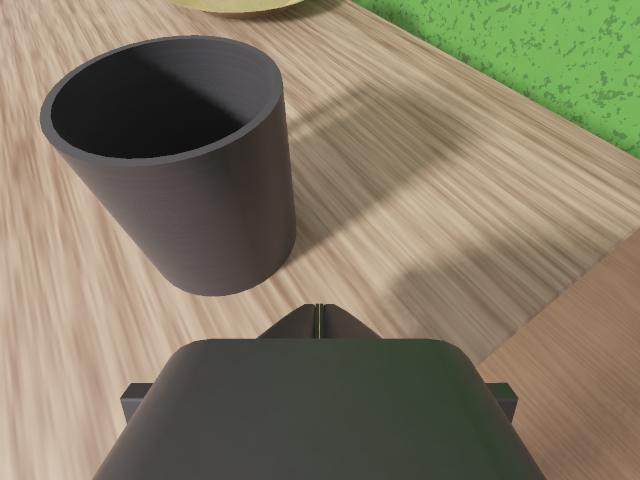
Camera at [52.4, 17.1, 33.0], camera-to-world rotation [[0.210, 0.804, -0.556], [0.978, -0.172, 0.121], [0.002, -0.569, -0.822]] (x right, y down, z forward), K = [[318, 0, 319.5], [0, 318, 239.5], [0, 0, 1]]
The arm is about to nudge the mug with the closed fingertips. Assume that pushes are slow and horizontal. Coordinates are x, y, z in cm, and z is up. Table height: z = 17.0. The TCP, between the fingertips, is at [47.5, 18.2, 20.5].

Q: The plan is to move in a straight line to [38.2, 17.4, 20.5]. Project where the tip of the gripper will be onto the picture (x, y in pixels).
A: [271, 165]

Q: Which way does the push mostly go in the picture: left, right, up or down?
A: up

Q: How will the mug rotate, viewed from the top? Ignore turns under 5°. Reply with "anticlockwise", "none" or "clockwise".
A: anticlockwise
